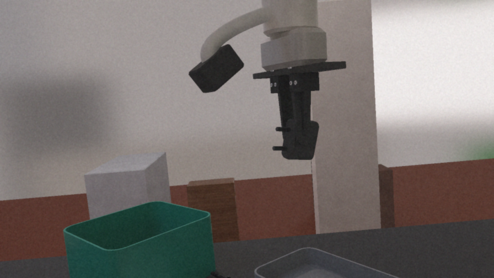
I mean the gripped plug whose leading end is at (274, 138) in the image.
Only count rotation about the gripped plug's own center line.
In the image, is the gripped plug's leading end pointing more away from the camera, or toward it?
toward
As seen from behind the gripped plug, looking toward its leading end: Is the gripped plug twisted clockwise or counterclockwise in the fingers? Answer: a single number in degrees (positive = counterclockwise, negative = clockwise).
+9
